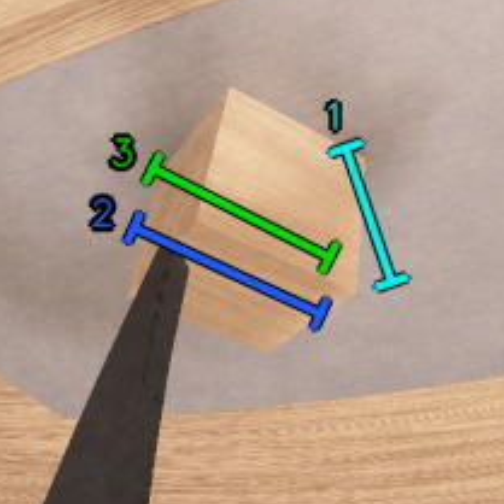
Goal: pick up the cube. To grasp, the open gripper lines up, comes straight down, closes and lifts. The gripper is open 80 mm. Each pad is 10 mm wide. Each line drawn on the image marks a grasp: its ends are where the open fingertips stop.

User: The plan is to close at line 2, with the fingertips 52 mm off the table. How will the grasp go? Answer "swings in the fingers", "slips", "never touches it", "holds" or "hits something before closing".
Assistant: holds
